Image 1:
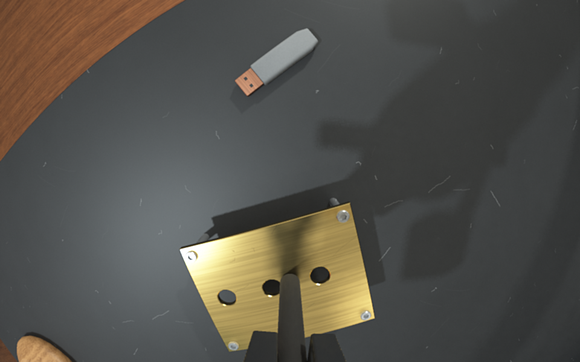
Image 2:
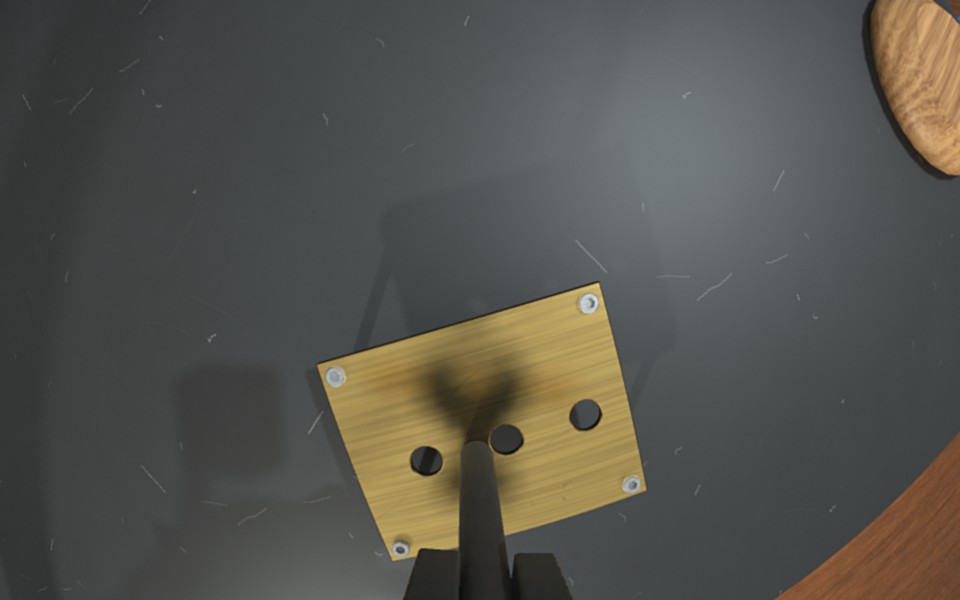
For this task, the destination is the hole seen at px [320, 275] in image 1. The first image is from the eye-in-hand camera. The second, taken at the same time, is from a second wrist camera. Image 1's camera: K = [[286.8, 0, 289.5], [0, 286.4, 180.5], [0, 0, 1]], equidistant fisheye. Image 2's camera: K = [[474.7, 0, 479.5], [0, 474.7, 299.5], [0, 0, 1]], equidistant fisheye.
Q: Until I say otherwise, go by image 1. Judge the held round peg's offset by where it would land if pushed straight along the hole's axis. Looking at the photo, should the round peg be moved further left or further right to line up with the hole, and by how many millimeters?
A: Further right, 16.6 mm
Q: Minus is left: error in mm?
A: -16.6 mm
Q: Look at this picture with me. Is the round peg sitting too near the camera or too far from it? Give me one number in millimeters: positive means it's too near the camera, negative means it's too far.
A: -0.7 mm
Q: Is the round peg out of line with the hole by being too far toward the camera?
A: No
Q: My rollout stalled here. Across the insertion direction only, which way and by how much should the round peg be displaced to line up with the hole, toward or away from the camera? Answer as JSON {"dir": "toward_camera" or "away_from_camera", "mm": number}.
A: {"dir": "toward_camera", "mm": 0.7}
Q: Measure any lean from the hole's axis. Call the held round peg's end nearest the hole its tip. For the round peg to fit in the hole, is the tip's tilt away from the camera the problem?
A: Yes
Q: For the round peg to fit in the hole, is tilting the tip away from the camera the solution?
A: No
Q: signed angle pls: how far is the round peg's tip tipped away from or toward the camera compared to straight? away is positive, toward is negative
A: +2.6°
